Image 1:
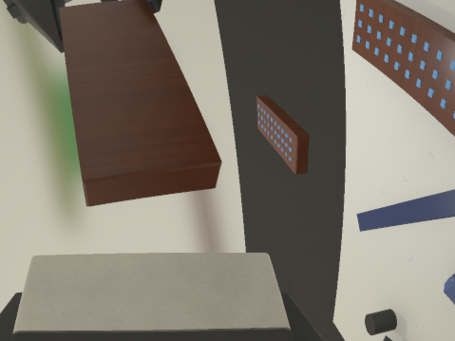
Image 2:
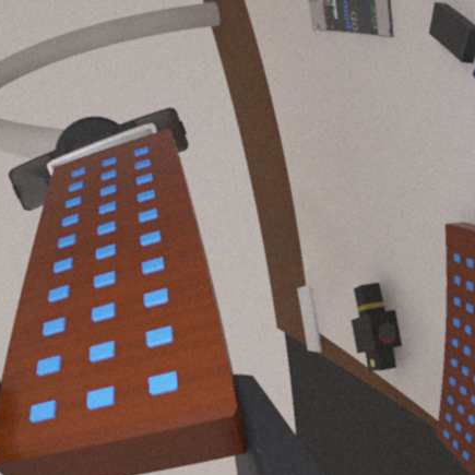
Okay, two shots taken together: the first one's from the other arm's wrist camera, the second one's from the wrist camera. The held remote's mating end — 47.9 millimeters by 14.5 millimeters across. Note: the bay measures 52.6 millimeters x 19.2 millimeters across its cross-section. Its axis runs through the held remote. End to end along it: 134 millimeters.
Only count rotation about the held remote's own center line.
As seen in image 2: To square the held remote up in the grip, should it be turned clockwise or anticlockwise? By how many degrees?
clockwise, 21°

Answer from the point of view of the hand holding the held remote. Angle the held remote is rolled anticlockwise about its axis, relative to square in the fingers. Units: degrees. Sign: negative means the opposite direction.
21
